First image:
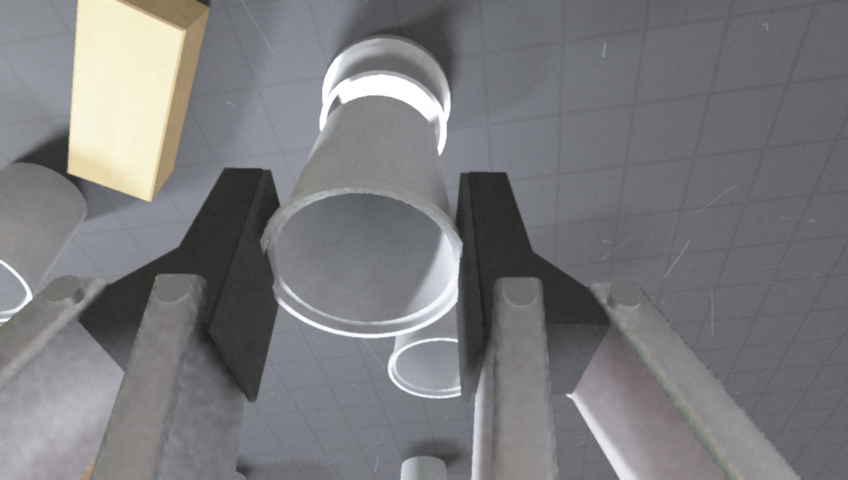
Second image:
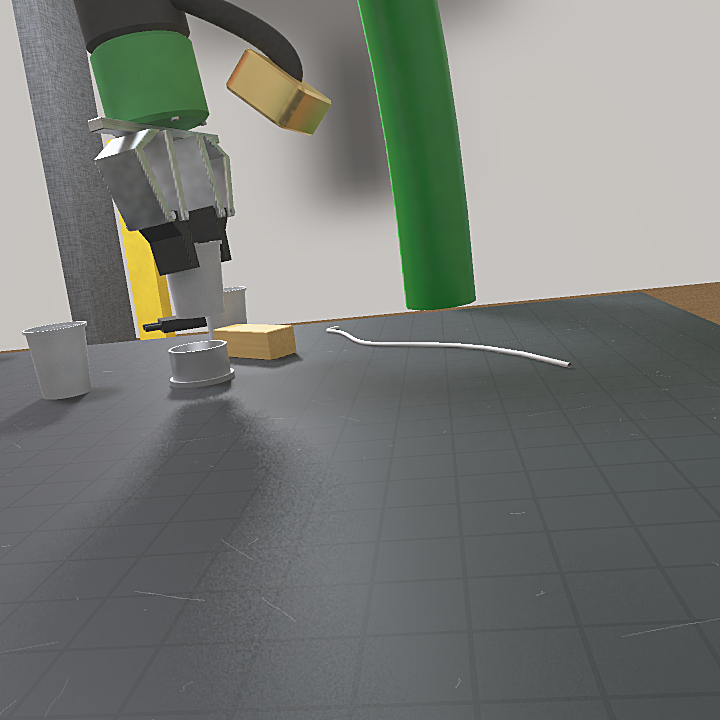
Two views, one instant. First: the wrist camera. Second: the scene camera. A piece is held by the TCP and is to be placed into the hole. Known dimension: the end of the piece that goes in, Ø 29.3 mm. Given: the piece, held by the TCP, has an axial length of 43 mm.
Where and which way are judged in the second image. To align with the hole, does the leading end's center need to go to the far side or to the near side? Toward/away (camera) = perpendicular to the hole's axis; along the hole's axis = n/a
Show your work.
The second image: leading end at (200, 314), hole at (197, 346)
The first image: leading end at (379, 150), hole at (383, 131)
Let g be the gap along the axis, d the offset away from the second image's camera, and s the offset to the right in the second image
s ≈ 5.0 mm
In the second image it looks 19.1 mm out along the axis: 0.99 g + 0.15 d = 19.1
In the first image it looks -0.6 mm across the axis (right is positive): -0.81 d - 0.59 s = -0.6
Solving: g = 19.7 mm, d = -2.9 mm
Answer: Far side

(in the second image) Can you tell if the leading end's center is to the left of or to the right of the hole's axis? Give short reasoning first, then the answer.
Leading end at (200, 314), hole at (197, 346)
Gap along the axis ≈ 19.8 mm
Pushed straight in, it lands at (205, 345)
Its miss has a component of 8.1 px right
Scale that way ≈ 1.63 px/mm
Offset = 8.1 / 1.63 = 5.0 mm
Answer: Right
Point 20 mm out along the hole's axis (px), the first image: (379, 170)
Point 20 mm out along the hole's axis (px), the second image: (192, 314)
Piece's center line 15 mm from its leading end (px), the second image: (197, 290)
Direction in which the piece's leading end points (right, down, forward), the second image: [0.11, 0.97, 0.20]
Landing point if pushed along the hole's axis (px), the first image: (383, 113)

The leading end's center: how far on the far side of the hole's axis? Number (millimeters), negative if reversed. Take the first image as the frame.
-5.7

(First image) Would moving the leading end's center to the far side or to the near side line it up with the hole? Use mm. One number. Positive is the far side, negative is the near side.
5.7
